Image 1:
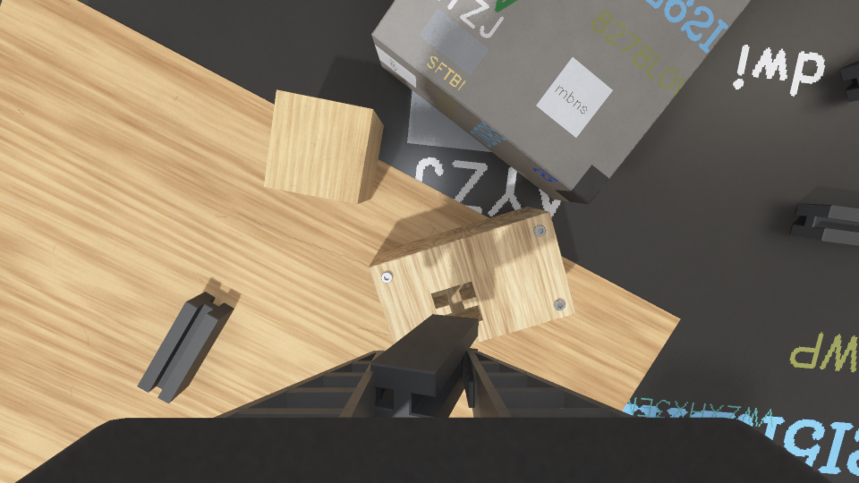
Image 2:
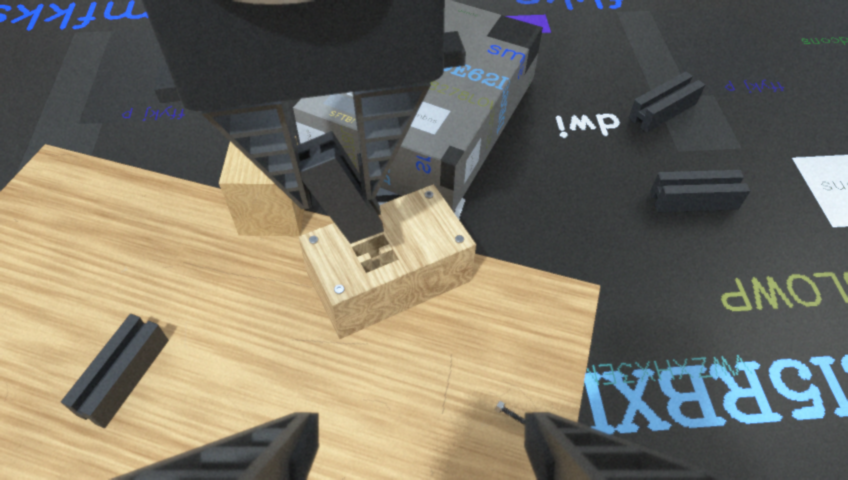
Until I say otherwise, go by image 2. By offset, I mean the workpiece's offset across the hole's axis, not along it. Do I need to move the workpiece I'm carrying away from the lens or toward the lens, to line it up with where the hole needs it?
I need to move it away from the lens.
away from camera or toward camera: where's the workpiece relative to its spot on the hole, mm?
toward camera, 2.8 mm
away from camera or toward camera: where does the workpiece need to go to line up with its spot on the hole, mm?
away from camera, 2.8 mm
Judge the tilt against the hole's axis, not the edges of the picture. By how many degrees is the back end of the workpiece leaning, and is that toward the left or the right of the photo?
20.0°, toward the left.
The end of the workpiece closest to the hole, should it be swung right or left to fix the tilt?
It should be swung left.
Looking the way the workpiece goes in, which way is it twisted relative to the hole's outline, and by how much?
Clockwise, 17.2°
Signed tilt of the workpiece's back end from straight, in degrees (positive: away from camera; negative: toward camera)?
+3.5°
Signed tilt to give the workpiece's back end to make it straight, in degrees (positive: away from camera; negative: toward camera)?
-3.5°
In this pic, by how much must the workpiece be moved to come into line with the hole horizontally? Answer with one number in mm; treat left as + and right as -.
-2.8 mm
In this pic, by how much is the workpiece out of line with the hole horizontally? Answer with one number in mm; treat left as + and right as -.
+2.8 mm
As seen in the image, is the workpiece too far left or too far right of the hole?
Too far left
